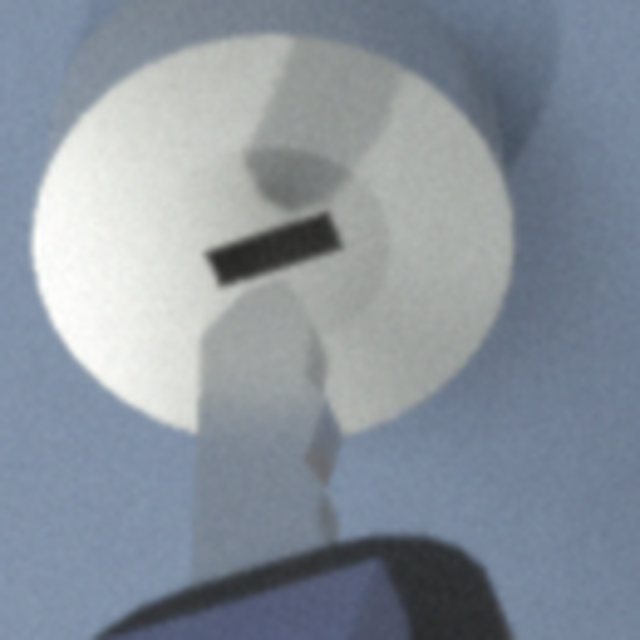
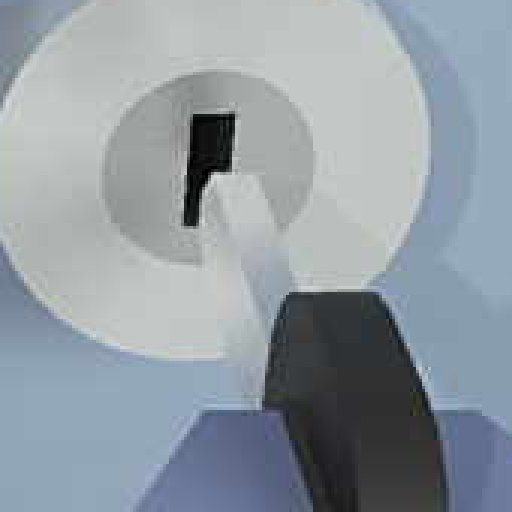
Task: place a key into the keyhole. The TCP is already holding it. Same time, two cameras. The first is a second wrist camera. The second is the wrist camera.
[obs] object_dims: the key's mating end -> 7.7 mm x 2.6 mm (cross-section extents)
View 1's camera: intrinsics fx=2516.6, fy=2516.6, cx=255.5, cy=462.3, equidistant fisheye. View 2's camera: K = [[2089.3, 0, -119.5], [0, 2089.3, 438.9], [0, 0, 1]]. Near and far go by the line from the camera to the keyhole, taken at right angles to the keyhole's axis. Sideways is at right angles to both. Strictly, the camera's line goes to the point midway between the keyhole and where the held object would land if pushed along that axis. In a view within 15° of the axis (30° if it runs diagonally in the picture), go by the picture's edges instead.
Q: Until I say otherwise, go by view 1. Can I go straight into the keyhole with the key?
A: Yes. It's lined up and straight, so guide it straight in.
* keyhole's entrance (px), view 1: (274, 249)
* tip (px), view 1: (273, 302)
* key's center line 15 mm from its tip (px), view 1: (273, 457)
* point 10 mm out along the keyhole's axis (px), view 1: (273, 343)
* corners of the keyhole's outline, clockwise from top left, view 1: (202, 251), (328, 209), (345, 248), (220, 289)
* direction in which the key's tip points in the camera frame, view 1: [0.01, -0.59, 0.81]
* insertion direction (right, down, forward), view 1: [0.01, -0.59, 0.81]
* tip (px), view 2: (221, 210)
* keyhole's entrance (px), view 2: (208, 170)
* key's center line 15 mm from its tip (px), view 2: (259, 328)
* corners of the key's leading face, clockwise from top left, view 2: (201, 193), (244, 193), (241, 226), (198, 227)
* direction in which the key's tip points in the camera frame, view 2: [0.00, -0.53, 0.85]
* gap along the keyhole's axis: 5.8 mm
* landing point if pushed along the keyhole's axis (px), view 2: (208, 170)
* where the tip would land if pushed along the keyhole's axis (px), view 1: (273, 249)
